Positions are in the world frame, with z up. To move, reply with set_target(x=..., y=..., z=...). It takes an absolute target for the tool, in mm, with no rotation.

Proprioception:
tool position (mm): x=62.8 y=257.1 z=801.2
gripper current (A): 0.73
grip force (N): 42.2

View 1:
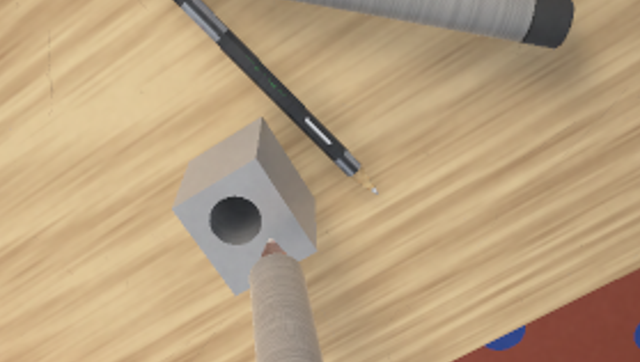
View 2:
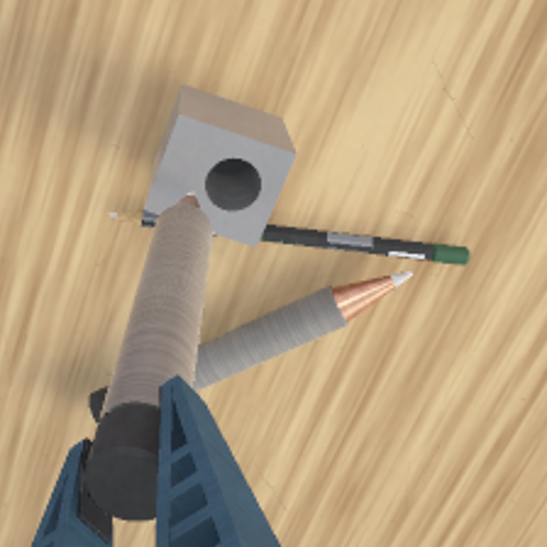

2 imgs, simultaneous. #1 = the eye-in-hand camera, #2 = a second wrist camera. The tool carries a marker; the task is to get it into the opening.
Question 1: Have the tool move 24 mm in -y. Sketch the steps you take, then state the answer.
Now at x=62.8 y=257.1 z=801.2
Move by x=0.0 y=-24.0 z=0.0
x: 62.8 + 0.0 = 62.8
y: 257.1 - 24.0 = 233.1
z: 801.2 + 0.0 = 801.2
Answer: set_target(x=62.8, y=233.1, z=801.2)
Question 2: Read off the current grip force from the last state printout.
42.2 N
